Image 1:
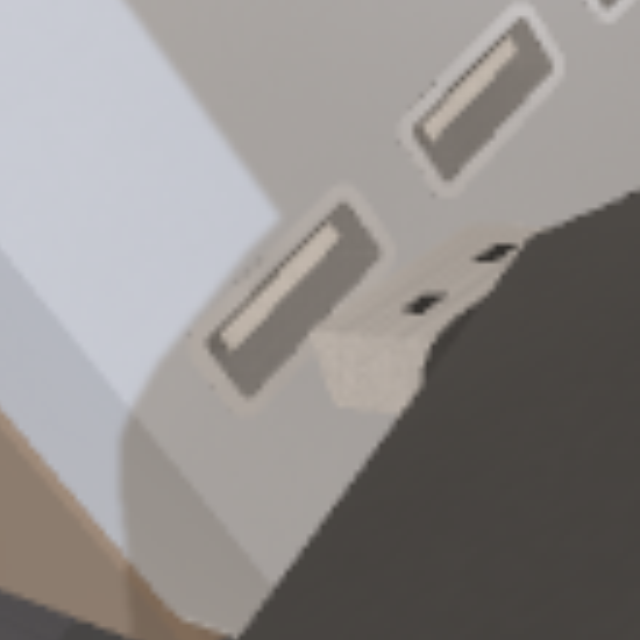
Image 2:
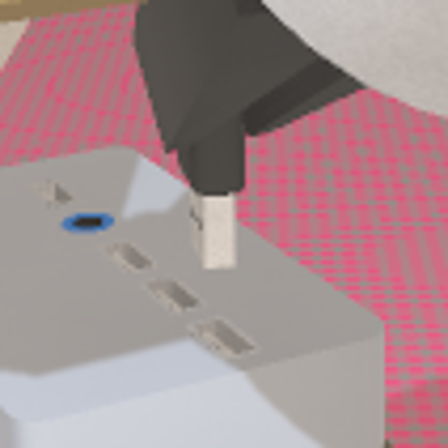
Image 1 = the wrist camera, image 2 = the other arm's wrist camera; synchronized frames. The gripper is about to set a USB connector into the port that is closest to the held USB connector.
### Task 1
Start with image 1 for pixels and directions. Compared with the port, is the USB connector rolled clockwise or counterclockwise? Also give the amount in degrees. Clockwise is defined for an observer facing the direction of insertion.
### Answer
Clockwise, 16°
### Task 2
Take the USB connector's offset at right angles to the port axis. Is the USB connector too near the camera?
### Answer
Yes
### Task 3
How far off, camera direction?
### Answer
2.9 mm too close to the camera.
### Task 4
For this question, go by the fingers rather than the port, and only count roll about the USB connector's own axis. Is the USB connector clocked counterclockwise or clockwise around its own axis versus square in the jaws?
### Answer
Clockwise
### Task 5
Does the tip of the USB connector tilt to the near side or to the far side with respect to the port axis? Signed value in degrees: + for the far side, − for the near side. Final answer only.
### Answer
-3
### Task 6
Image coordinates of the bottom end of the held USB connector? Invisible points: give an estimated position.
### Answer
[403, 310]
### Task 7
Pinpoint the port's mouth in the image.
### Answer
[297, 296]
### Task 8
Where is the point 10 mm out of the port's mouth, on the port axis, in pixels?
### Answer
[394, 306]
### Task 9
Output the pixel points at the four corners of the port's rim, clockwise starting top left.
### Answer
[343, 197], [383, 254], [247, 402], [201, 343]
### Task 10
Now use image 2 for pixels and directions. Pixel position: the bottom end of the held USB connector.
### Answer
[213, 255]
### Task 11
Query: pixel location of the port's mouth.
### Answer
[223, 337]
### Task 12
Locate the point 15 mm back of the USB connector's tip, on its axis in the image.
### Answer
[210, 158]
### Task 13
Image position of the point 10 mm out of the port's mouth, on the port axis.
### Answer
[221, 277]
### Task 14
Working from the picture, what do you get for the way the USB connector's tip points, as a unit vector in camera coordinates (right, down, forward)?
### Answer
[0.04, 0.96, 0.28]
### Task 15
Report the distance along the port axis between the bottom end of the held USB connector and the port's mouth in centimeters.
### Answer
1.48 cm
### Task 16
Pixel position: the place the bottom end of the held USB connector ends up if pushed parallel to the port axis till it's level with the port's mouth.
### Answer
[216, 345]
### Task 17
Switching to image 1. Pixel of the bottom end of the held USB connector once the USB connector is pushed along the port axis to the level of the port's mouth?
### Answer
[255, 294]
